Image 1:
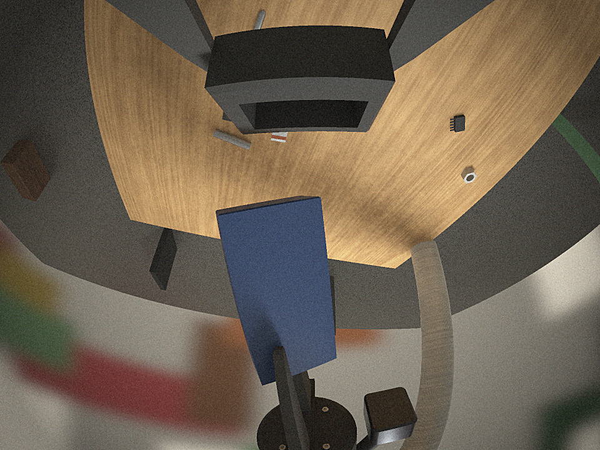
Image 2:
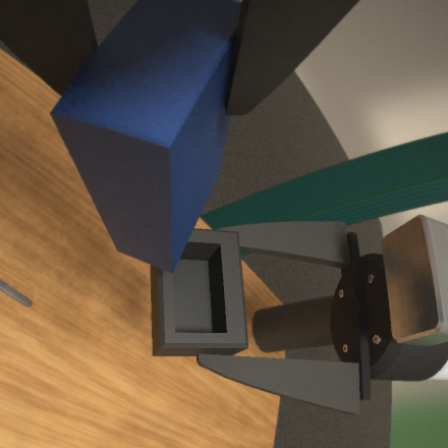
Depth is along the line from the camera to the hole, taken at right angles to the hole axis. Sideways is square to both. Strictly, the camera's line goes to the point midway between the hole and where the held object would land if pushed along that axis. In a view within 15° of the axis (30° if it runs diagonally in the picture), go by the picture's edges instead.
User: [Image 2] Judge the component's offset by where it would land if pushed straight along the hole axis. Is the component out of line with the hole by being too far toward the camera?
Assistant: No
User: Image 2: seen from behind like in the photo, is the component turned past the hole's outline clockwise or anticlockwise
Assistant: clockwise
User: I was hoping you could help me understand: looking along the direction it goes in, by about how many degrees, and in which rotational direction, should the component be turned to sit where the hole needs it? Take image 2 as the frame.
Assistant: 25° counterclockwise
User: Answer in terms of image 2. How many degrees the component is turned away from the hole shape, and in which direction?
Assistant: 25° clockwise
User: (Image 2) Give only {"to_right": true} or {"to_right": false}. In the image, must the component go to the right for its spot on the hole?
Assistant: {"to_right": true}
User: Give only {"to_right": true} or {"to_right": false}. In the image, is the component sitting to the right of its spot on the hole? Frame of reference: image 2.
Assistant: {"to_right": false}
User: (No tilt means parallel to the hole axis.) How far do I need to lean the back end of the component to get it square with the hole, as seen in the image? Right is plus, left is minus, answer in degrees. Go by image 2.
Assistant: 7°
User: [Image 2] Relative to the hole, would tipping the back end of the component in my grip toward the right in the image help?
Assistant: Yes
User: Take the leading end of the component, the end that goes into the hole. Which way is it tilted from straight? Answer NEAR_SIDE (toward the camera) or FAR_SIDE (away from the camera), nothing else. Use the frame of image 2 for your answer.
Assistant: FAR_SIDE
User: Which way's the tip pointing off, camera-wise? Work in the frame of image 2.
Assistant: Away from the camera.
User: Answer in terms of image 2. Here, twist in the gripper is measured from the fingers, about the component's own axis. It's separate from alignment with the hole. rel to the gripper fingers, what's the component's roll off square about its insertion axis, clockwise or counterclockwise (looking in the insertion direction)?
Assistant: clockwise
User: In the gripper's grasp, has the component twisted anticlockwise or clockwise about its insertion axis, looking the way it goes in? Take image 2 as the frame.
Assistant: Clockwise
